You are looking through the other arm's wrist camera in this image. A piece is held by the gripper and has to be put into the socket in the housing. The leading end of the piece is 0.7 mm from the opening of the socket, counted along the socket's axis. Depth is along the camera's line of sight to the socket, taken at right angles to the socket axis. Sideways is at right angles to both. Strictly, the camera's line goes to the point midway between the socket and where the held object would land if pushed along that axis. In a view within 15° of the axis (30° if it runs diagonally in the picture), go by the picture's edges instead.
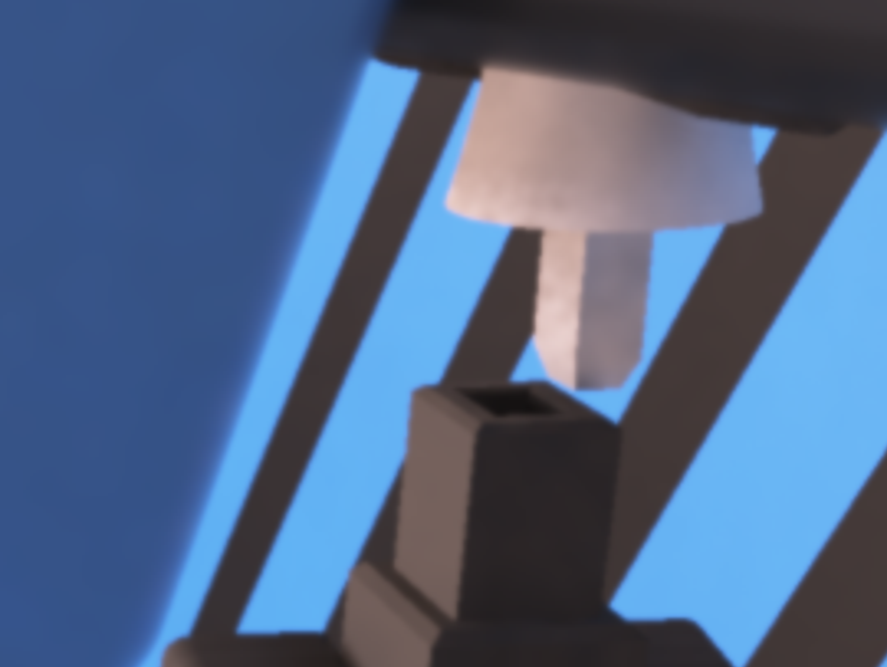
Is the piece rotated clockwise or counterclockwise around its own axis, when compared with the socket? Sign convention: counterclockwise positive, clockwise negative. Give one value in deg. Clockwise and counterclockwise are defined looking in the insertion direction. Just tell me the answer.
0.0
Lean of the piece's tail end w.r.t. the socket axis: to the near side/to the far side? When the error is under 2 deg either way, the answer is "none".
none
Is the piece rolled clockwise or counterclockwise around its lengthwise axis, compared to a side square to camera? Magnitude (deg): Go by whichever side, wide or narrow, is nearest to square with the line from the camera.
23.4 deg counterclockwise
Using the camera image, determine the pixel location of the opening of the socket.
(514, 400)
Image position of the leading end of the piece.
(583, 382)
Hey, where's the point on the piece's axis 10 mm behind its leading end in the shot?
(606, 143)
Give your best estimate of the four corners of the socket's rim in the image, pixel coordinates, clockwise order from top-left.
(458, 389), (530, 386), (572, 412), (498, 415)
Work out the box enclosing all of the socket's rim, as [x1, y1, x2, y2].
[458, 386, 572, 415]
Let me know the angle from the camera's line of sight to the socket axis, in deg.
76.1
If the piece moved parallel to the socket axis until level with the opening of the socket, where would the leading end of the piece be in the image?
(582, 399)
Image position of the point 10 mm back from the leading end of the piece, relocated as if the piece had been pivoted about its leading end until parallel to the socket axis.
(612, 143)
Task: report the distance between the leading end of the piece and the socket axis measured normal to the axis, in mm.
3
